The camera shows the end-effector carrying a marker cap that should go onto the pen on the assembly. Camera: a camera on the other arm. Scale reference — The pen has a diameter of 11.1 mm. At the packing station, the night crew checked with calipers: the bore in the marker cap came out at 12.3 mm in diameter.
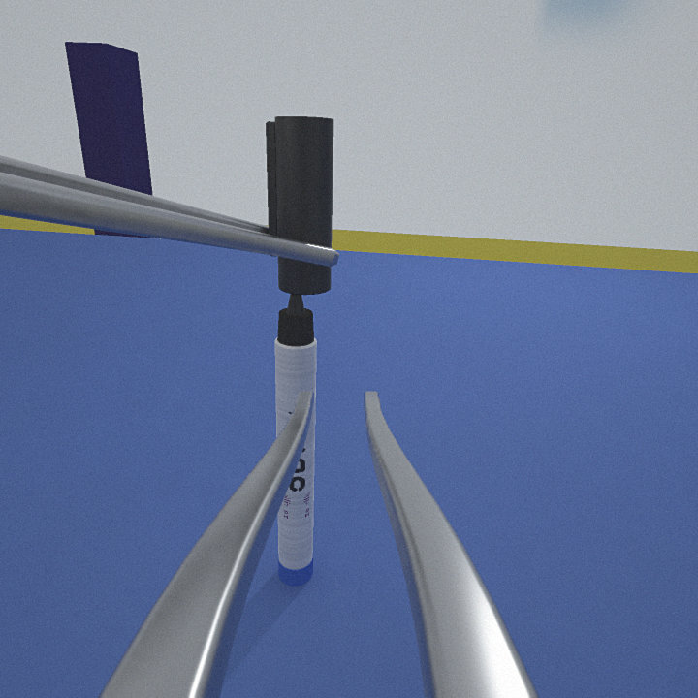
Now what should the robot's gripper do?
Shift the marker cap 3 mm left and 1 mm closer to the camera. Then guide it straight on.

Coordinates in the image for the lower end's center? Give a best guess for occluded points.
(304, 288)

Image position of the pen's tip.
(295, 294)

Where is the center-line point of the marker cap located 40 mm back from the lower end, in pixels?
(304, 140)

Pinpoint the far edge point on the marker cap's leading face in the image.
(304, 282)

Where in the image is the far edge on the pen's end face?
(296, 292)

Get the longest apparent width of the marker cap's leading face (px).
52 px

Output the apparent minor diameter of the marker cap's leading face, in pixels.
13 px

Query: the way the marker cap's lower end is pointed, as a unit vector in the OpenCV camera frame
[-0.03, 0.93, 0.36]

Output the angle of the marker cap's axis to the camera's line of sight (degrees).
75°

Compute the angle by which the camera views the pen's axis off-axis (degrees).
73°

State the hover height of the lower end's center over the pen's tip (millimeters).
2 mm

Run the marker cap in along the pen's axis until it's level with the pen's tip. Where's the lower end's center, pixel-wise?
(304, 293)

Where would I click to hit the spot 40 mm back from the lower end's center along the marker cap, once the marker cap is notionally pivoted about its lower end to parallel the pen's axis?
(306, 140)

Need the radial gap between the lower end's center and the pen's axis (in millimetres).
3 mm
